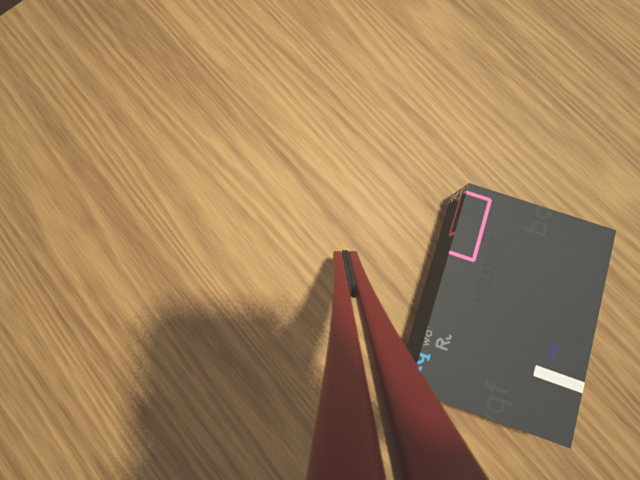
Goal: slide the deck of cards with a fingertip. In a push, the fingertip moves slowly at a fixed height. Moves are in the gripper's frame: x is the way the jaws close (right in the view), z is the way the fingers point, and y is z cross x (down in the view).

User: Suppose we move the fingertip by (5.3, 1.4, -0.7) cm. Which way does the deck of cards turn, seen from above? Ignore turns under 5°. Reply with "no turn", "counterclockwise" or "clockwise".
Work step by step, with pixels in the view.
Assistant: The push goes from (344, 255) to (461, 290).
In the view, it goes mostly right.
The center of mass is at (503, 305).
The push's line passes through the center of mass.
Pushing right, through the center of mass, slides it with almost no turn.
Answer: no turn

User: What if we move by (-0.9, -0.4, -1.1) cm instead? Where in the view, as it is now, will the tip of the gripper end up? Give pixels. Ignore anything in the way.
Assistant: (325, 255)

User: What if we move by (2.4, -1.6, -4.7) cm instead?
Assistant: (440, 264)
